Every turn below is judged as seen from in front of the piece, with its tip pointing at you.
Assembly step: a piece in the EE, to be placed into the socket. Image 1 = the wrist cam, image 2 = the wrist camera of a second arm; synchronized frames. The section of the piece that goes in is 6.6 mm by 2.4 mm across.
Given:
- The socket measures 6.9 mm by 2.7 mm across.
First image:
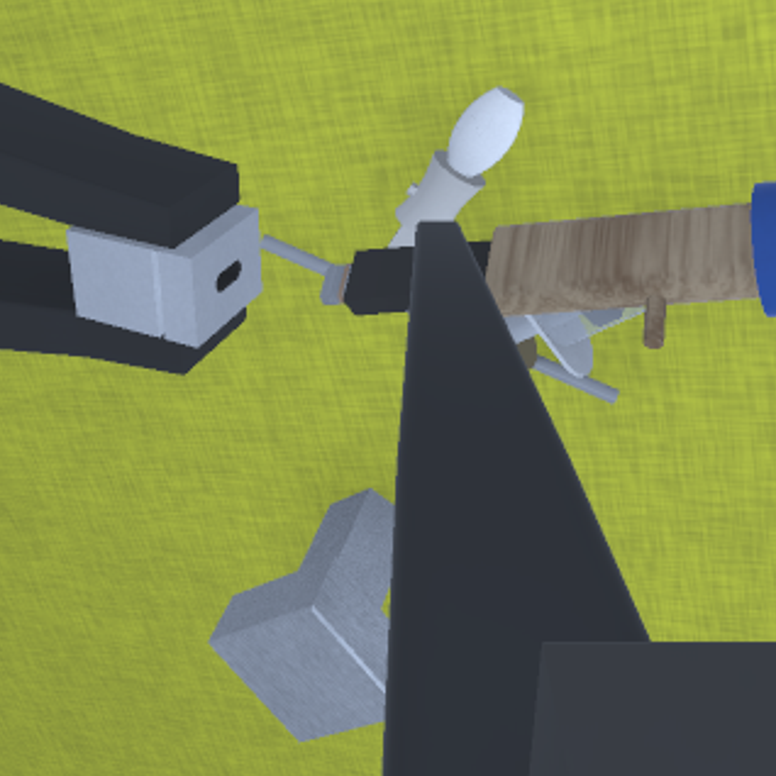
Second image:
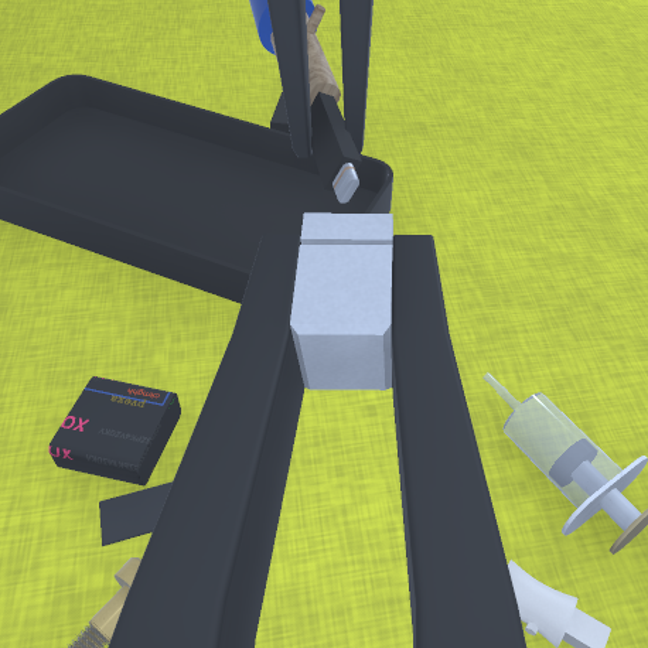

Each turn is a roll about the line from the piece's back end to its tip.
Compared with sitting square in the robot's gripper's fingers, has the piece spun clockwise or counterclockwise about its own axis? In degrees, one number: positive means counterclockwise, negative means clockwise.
-31.3
